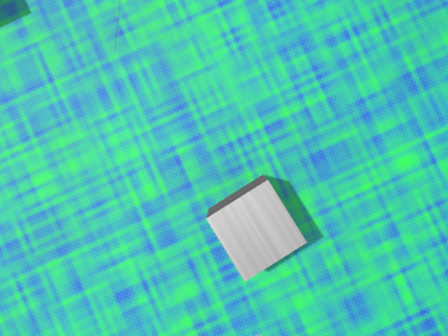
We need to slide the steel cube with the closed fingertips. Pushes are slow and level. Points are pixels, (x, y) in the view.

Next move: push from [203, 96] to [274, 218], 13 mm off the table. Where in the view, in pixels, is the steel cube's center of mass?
[254, 224]

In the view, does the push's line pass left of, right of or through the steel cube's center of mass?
Right of it

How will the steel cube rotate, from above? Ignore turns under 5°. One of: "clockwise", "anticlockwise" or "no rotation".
clockwise
